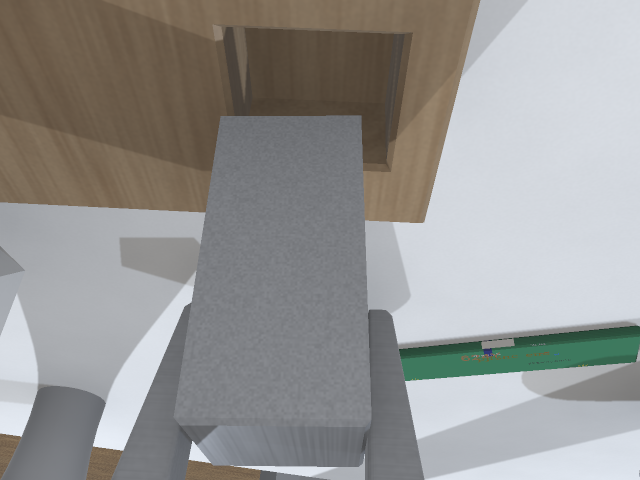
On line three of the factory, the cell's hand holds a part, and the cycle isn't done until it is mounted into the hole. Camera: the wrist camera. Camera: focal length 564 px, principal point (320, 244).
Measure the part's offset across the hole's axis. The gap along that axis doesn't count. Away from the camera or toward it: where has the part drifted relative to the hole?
Away from it
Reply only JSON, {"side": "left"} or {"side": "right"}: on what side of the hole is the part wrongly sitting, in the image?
{"side": "left"}
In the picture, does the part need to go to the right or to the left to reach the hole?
It needs to go to the right.
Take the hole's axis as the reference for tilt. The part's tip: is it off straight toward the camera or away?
Toward, by 2.7°.
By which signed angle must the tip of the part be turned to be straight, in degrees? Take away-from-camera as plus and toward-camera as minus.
+2.7°
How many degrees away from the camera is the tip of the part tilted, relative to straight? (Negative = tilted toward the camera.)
-2.7°
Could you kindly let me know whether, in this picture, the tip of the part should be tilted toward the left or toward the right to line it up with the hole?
The tip should be tilted toward the right.
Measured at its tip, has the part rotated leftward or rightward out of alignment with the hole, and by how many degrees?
Leftward, 2.7°
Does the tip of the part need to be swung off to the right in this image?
Yes.
